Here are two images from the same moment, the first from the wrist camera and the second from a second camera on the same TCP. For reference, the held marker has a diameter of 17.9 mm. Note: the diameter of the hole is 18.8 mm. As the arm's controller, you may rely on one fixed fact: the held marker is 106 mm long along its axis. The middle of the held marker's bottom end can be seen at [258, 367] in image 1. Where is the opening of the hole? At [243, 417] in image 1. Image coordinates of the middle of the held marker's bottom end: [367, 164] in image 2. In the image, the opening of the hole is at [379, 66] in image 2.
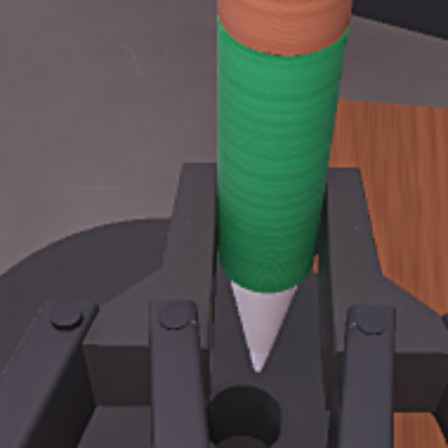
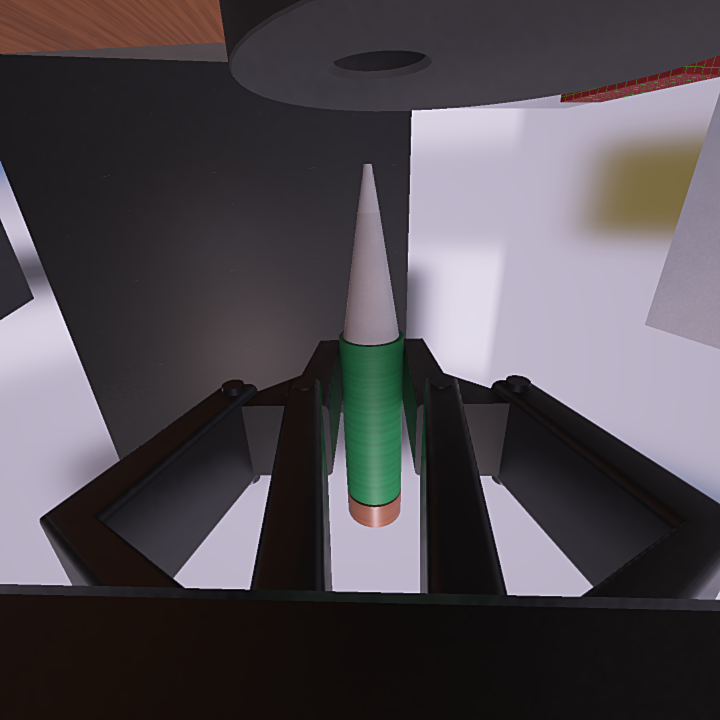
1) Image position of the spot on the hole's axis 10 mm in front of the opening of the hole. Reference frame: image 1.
[244, 395]
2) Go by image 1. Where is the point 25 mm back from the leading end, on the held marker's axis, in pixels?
[262, 305]
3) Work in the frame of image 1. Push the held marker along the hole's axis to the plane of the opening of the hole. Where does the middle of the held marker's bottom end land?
[255, 407]
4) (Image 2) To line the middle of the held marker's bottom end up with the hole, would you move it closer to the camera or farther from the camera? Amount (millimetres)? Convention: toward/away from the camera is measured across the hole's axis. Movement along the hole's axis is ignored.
2.5 mm closer
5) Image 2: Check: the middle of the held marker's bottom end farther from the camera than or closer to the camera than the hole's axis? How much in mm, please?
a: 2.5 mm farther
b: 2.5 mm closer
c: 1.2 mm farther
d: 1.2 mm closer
a
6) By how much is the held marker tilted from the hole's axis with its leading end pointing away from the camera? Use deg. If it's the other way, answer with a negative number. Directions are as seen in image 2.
3
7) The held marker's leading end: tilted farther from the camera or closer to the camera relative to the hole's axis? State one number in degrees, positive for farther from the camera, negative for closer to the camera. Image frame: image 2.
3
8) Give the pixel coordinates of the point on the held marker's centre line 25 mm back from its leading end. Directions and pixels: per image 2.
[369, 272]
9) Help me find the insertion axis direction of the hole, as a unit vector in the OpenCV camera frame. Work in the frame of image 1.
[-0.05, 0.64, 0.77]
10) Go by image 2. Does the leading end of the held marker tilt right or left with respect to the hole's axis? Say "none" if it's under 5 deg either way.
none
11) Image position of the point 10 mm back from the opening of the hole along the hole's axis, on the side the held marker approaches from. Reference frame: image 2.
[379, 123]
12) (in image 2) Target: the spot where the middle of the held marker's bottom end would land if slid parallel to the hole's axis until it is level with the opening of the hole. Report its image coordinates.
[365, 70]
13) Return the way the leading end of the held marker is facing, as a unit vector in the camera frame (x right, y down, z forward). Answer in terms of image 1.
[-0.05, 0.60, 0.80]
